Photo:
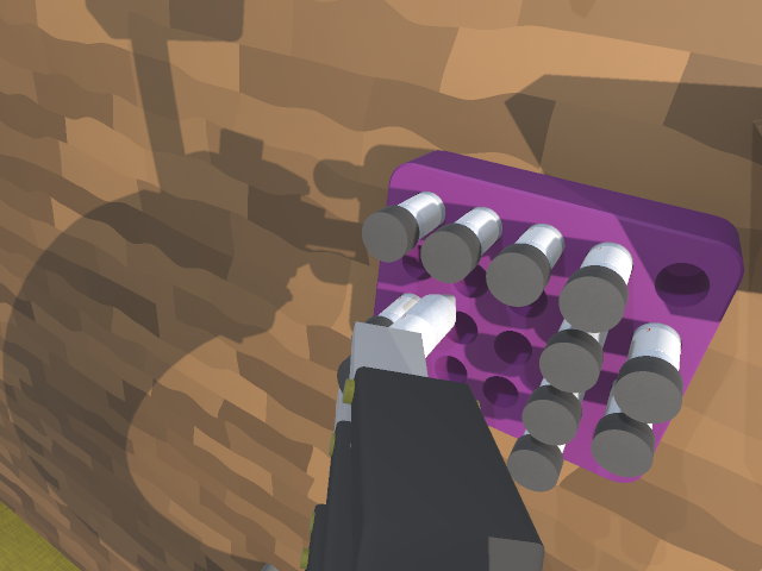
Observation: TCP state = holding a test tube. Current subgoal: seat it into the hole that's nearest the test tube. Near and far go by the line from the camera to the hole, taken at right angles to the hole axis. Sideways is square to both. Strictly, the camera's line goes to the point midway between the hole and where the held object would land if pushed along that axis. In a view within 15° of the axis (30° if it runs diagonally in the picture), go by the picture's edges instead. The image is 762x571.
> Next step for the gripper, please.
Shift the test tube 1.2 mm to the near side. Then slide it straight in.
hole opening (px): (470, 280)
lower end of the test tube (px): (450, 299)
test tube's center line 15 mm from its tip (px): (433, 316)
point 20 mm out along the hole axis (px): (450, 300)
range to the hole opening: 20.3 cm
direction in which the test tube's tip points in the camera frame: [0.50, -0.37, 0.79]
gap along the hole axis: 17.2 mm
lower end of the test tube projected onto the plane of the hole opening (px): (467, 281)
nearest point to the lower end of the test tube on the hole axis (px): (453, 297)
